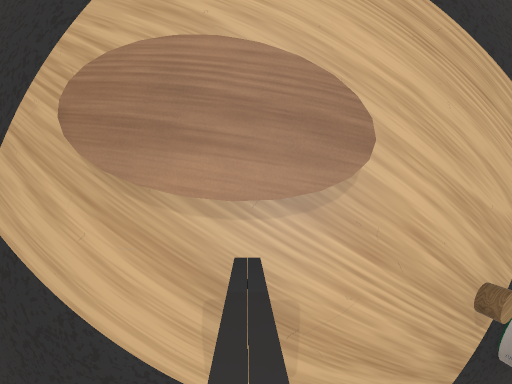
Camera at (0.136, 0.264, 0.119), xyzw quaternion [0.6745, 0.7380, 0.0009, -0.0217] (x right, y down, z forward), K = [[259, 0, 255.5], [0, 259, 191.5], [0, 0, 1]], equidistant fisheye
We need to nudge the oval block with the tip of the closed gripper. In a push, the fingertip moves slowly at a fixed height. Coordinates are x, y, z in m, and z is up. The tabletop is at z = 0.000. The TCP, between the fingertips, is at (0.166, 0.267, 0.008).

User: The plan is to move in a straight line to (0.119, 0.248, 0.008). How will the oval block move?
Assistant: It slides along with almost no turn.
